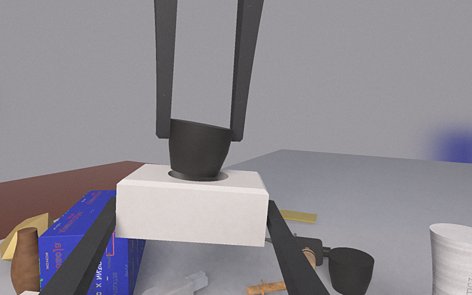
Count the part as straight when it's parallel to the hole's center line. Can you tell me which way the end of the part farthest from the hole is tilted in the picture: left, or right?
Right
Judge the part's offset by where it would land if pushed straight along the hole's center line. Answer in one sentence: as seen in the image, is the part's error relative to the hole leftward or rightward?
Its error is leftward.
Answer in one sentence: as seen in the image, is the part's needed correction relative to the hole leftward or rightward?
Its needed correction is rightward.
